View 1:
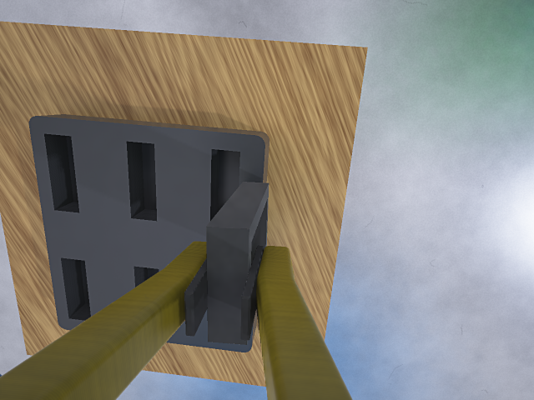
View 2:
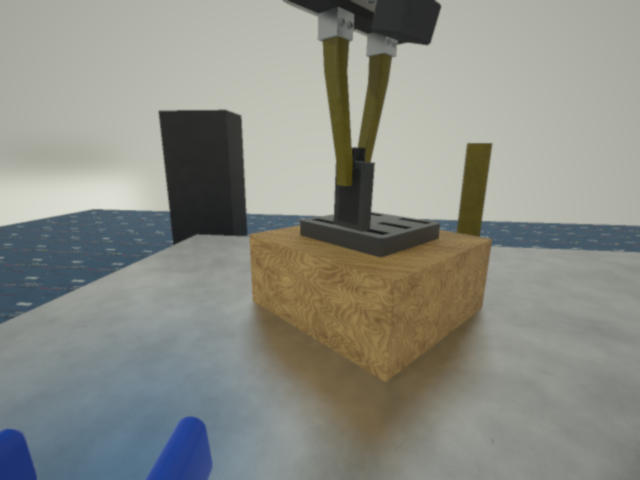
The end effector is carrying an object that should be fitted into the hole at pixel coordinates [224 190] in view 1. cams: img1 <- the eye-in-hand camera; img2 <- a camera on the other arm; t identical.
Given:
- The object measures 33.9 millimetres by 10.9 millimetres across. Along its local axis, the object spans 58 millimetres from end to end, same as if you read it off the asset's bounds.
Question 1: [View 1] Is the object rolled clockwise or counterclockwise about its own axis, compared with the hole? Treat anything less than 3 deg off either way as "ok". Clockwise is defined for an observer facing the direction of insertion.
ok
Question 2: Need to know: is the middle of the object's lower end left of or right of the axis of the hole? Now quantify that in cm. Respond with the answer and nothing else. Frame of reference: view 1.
right, 1.37 cm
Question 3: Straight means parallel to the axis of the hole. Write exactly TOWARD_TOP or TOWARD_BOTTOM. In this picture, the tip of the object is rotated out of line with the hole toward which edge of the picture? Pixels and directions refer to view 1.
TOWARD_BOTTOM
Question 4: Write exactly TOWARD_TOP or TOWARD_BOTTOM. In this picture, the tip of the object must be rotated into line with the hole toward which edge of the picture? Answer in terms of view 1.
TOWARD_TOP
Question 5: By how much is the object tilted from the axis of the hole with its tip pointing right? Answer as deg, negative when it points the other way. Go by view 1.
-1.3
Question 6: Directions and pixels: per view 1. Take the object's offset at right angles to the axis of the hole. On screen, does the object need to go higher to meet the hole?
Yes
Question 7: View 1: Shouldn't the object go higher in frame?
Yes
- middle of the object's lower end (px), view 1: (255, 220)
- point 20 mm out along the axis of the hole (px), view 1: (212, 204)
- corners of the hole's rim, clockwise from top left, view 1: (211, 149), (240, 151), (236, 229), (210, 226)
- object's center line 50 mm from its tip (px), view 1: (233, 274)
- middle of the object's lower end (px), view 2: (351, 226)
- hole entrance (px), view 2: (370, 230)
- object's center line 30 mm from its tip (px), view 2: (353, 194)
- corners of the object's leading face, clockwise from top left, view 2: (333, 224), (341, 222), (370, 229), (362, 231)
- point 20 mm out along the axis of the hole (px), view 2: (371, 209)
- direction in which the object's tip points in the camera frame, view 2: [-0.02, 0.96, 0.29]
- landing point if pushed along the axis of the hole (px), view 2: (351, 231)
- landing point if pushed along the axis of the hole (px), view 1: (256, 217)
